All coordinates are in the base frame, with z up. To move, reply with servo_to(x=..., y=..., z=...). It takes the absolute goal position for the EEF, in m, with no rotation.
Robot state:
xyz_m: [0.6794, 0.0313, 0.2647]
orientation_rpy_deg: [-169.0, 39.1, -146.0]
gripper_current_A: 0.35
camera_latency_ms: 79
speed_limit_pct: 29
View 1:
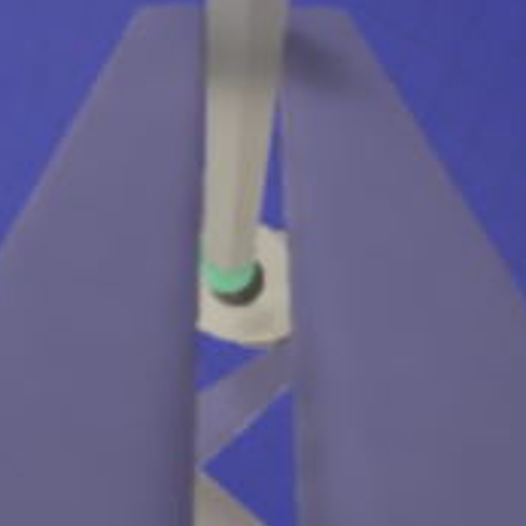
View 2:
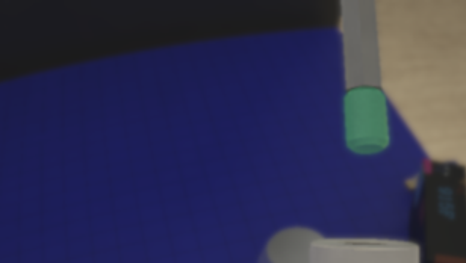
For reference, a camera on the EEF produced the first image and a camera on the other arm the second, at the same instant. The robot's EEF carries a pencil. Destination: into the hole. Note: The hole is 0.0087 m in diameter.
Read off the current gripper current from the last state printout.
0.35 A
